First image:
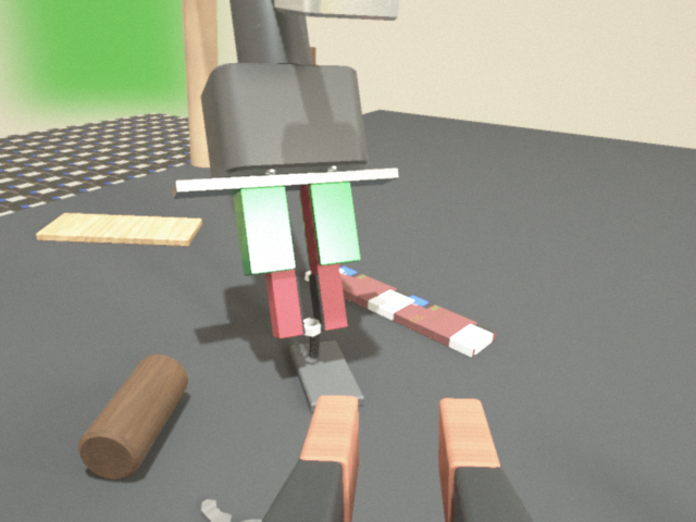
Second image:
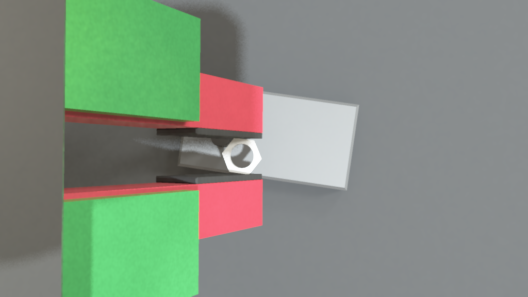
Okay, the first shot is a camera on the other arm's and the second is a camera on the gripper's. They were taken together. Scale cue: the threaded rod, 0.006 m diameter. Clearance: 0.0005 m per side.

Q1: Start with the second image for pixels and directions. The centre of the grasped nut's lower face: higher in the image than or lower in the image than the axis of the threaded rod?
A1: Lower
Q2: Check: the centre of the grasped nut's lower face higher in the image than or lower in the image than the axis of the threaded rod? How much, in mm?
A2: 5.8 mm lower
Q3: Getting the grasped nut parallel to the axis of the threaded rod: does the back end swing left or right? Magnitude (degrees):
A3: 2 degrees left
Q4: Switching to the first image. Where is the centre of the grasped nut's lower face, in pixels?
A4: [310, 331]
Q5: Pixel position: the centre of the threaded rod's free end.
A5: [314, 333]
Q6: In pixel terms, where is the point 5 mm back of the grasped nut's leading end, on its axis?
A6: [310, 323]
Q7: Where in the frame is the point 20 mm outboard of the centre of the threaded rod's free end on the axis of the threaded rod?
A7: [316, 302]
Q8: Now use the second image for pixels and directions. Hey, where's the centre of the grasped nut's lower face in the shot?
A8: [242, 156]
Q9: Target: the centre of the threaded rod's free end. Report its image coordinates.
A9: [220, 136]
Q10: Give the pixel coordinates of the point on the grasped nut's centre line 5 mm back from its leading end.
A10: [241, 156]
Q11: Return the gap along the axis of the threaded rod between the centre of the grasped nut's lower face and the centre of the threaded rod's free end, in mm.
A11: 6.9
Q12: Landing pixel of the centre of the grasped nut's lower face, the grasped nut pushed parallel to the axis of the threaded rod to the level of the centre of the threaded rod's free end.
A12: [244, 156]
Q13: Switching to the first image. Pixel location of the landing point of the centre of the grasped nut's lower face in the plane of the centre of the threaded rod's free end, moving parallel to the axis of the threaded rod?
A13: [310, 341]
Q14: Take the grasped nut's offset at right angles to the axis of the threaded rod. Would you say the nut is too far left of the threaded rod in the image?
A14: Yes
